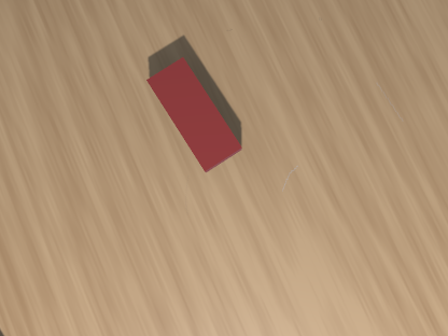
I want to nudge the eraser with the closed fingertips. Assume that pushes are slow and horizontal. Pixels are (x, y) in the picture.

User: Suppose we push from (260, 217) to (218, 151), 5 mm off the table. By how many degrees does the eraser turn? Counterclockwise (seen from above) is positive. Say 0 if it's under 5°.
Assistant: 0
